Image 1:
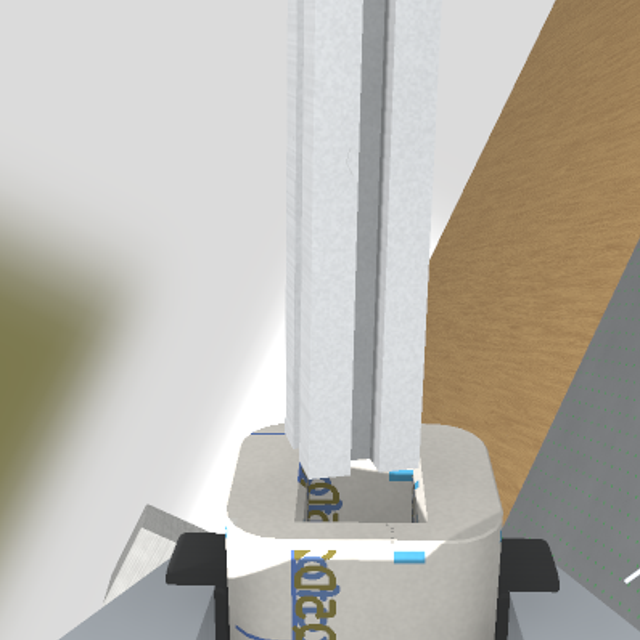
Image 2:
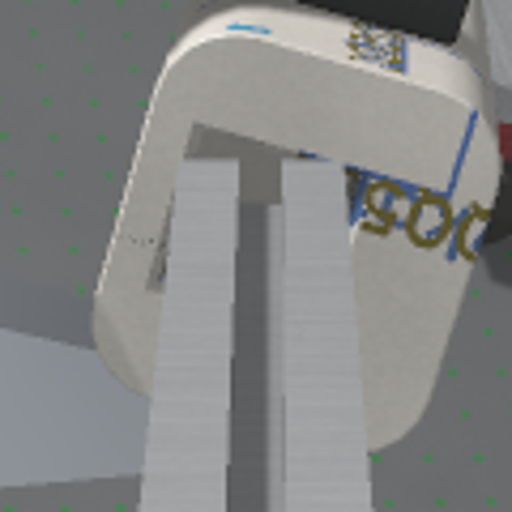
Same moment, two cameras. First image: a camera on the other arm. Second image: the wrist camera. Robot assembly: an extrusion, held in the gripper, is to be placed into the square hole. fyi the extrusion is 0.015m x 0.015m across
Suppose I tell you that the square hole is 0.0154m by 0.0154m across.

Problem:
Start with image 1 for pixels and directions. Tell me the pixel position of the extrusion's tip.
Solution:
(349, 449)
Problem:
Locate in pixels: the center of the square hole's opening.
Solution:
(360, 488)
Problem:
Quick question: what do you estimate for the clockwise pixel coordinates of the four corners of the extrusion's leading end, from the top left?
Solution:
(284, 432), (385, 423), (418, 468), (308, 479)
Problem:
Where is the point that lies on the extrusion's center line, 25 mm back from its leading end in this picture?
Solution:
(354, 274)
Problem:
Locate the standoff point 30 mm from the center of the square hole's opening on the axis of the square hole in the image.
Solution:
(363, 285)
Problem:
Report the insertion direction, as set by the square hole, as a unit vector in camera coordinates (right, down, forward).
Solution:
[-0.01, 0.94, 0.35]
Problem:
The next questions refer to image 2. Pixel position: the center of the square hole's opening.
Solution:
(258, 233)
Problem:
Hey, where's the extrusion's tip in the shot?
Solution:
(260, 237)
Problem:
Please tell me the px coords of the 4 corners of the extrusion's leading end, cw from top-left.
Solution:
(178, 159), (343, 160), (341, 315), (178, 314)
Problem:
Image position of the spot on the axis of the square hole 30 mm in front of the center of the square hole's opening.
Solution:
(236, 345)
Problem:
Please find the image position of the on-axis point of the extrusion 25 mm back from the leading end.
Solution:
(259, 341)
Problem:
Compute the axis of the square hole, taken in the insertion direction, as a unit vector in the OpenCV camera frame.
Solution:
[0.08, -0.23, 0.97]
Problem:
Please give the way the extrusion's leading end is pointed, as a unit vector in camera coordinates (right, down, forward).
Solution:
[0.03, -0.26, 0.97]
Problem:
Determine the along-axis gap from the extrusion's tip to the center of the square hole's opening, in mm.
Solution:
6
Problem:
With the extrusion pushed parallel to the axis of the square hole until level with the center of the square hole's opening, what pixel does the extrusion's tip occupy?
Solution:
(264, 218)
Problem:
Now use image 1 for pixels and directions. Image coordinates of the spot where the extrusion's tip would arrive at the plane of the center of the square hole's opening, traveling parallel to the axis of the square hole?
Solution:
(349, 487)
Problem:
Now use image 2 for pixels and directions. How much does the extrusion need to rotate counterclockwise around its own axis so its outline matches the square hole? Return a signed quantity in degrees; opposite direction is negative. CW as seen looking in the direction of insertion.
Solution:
-16
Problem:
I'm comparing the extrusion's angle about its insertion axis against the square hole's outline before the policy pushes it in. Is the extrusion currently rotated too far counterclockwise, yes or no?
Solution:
Yes.
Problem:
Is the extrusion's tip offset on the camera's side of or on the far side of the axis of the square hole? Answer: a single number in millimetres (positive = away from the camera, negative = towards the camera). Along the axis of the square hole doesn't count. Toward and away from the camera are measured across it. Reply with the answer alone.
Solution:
-2
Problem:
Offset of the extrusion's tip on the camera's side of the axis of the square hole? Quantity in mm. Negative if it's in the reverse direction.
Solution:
2
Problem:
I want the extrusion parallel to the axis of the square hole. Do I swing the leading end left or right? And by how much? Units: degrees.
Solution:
3° right
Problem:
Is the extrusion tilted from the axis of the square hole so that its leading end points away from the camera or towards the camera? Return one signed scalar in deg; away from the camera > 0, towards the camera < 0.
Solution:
-1
